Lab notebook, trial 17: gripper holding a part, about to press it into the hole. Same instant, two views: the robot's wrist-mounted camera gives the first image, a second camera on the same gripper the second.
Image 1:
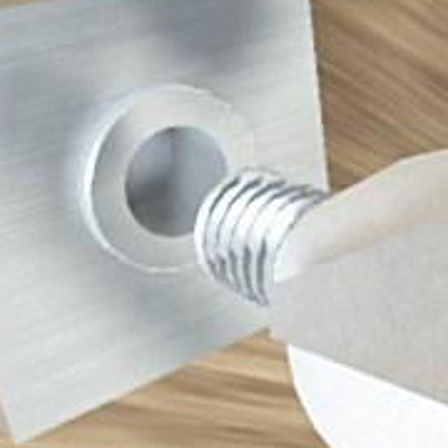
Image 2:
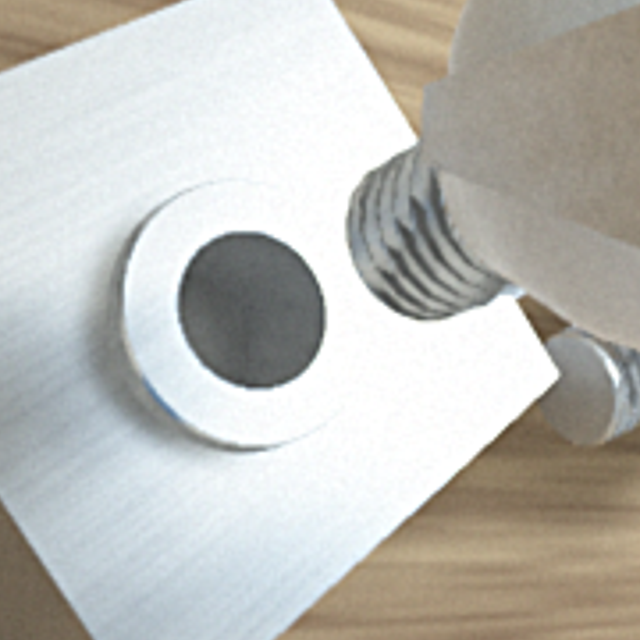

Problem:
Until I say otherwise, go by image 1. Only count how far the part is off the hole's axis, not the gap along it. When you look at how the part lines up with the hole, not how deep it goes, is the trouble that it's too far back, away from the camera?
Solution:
No
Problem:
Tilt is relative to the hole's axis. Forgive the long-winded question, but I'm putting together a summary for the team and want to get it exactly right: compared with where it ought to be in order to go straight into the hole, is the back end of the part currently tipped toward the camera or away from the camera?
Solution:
Away
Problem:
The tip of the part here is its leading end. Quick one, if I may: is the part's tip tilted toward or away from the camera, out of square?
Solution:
Toward
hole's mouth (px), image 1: (178, 182)
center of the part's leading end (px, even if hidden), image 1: (245, 226)
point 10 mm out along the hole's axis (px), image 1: (214, 200)
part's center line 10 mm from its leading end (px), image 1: (293, 248)
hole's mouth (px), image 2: (255, 308)
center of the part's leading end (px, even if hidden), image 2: (417, 241)
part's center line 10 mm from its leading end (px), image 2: (477, 211)
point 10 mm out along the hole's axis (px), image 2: (306, 283)
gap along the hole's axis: 23.6 mm
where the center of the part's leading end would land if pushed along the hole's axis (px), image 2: (288, 303)
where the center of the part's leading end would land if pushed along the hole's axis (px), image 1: (155, 180)
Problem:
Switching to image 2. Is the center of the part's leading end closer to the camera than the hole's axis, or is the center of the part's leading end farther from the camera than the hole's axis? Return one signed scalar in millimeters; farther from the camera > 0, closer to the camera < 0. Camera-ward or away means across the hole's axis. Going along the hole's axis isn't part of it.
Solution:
+3.7
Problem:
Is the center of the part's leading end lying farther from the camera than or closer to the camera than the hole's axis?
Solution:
farther
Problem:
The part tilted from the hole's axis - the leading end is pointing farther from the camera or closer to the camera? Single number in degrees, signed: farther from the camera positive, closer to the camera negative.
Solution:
+2.9
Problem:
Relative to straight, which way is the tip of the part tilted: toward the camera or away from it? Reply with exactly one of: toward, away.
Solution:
away
